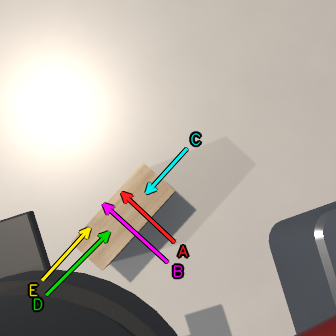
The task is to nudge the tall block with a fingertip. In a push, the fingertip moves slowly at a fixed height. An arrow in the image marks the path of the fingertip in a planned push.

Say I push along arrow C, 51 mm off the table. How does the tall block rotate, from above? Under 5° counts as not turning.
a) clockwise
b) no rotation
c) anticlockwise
b
